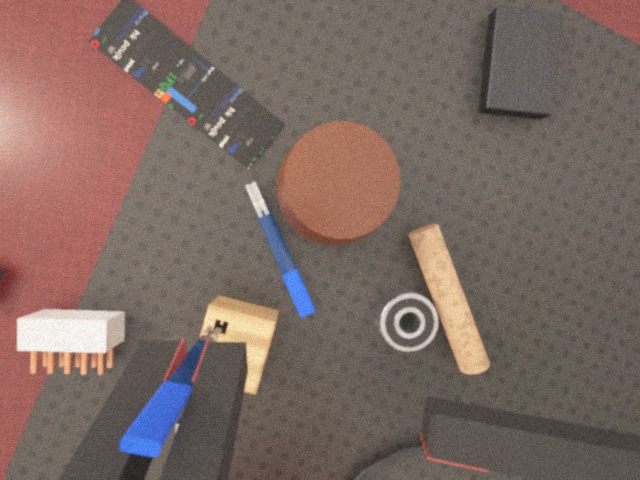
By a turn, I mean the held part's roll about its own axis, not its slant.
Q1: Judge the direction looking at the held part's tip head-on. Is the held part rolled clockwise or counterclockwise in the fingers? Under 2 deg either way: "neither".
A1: counterclockwise

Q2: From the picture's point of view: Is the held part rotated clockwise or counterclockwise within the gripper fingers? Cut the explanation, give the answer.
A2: clockwise

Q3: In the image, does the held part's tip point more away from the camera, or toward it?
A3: away

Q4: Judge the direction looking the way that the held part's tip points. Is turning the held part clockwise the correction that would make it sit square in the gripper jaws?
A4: no
